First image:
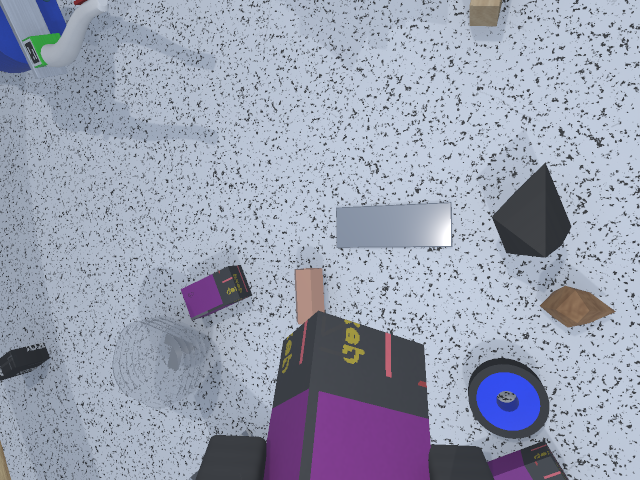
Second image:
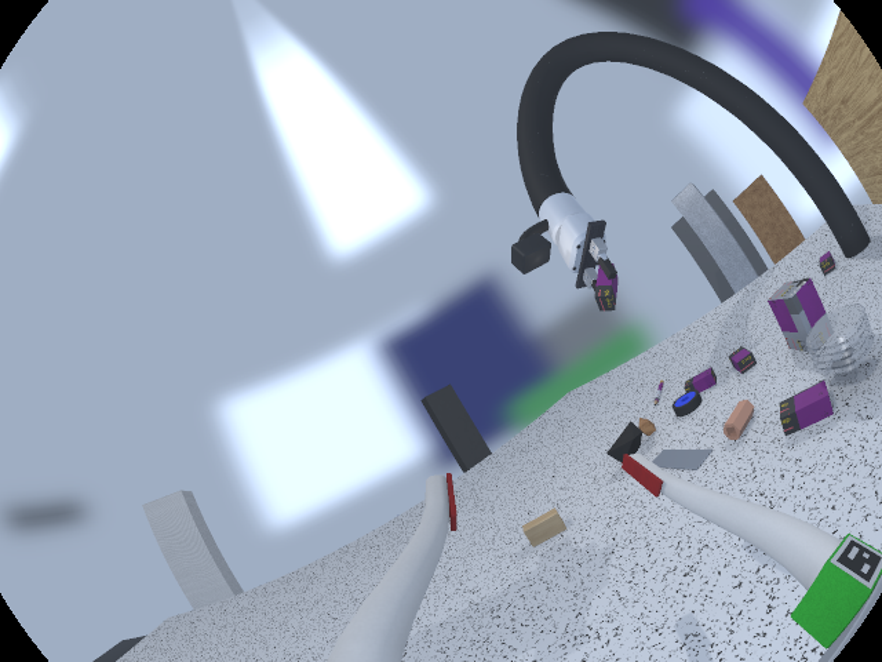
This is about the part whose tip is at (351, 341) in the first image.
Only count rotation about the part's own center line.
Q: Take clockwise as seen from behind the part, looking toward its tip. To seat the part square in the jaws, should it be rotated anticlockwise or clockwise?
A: anticlockwise
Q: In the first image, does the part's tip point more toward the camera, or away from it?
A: away
